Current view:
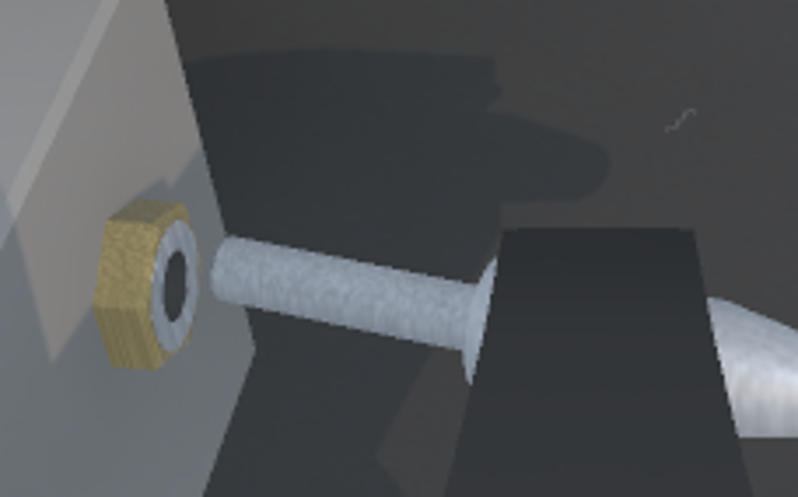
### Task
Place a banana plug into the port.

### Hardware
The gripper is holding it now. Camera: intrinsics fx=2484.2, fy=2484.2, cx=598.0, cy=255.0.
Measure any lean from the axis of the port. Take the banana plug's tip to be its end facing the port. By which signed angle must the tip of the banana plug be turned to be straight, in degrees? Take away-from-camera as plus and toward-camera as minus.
-6°
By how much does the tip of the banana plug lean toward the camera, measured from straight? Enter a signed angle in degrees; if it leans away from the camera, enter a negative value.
-6°
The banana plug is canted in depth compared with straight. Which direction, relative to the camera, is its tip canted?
Away from the camera
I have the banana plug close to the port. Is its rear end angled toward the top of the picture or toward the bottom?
Bottom
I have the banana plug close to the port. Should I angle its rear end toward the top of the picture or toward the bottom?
Top
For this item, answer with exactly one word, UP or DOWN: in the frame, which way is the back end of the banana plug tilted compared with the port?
DOWN
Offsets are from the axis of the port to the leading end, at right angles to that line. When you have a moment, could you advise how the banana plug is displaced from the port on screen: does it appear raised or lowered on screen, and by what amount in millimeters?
Raised, 1.4 mm
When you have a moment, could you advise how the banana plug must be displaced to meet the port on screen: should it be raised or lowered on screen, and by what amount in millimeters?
Lowered, 1.4 mm
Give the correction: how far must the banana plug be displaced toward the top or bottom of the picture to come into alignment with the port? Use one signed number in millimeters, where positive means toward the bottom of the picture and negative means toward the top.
+1.4 mm
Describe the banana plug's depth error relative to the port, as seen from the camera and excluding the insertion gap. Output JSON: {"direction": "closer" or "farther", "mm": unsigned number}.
{"direction": "farther", "mm": 1.4}
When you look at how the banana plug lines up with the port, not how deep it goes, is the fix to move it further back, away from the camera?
No
